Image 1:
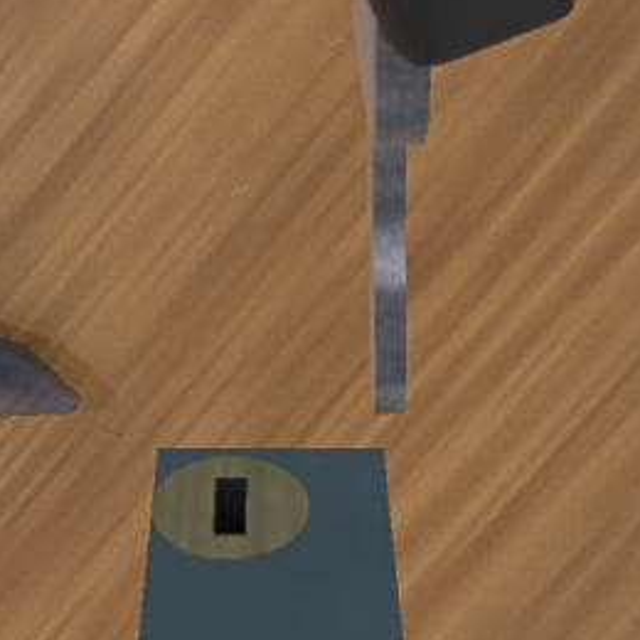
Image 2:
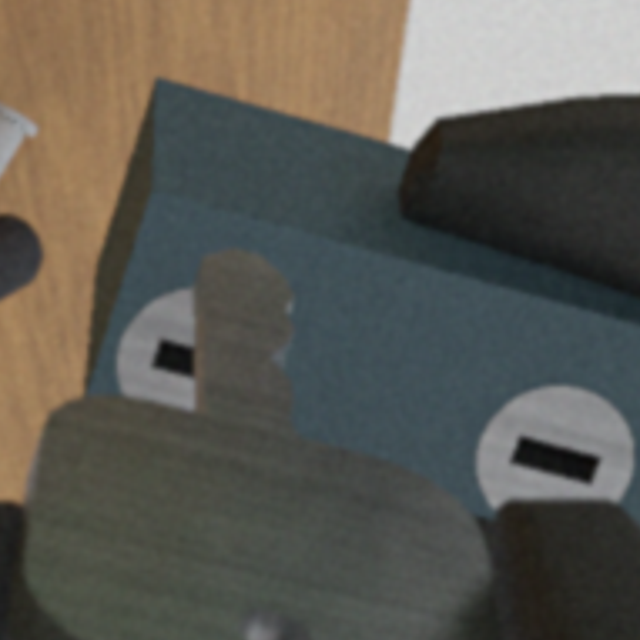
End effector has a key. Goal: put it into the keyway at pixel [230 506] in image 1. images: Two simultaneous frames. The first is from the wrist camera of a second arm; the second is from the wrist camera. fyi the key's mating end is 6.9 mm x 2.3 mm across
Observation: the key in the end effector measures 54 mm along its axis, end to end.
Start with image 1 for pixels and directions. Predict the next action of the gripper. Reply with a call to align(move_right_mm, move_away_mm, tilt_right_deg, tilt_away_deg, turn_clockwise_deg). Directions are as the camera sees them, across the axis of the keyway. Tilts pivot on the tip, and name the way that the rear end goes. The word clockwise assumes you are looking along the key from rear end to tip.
align(-12.5, -0.9, 2, 1, 1)
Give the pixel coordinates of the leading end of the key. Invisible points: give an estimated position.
(387, 406)
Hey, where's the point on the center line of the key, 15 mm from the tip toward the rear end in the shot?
(387, 242)
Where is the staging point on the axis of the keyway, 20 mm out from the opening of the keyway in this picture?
(227, 296)
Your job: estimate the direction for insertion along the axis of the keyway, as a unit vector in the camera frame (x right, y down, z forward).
[0.00, 0.89, 0.46]
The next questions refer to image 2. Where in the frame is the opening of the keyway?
(198, 364)
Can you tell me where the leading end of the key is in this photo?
(242, 265)
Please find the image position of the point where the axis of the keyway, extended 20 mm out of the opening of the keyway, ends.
(201, 485)
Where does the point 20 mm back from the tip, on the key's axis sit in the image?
(250, 394)
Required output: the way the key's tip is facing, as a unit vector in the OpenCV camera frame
[-0.06, -0.22, 0.97]
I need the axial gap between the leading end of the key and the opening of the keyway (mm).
9.5
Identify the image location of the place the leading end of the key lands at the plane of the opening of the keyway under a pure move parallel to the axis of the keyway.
(238, 219)
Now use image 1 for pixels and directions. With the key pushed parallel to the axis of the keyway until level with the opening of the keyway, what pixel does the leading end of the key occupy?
(383, 501)
